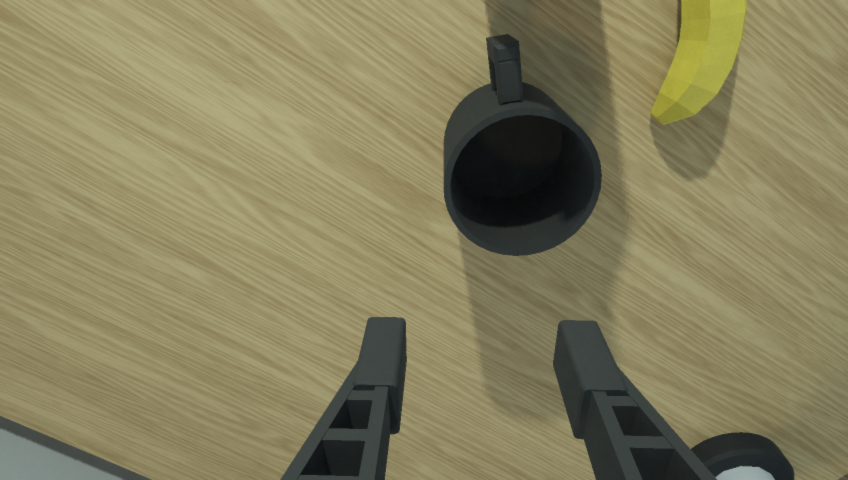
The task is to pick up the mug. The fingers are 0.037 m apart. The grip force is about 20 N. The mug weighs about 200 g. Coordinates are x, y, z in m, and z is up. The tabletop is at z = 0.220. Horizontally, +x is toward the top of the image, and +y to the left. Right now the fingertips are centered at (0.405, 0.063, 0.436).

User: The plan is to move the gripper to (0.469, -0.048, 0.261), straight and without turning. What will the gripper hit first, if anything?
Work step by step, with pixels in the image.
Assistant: Path of the gripper's tip: (480, 342) to (686, 25)
Height above the table: 0.216 m to 0.041 m
Nothing is in the way.
Answer: Nothing
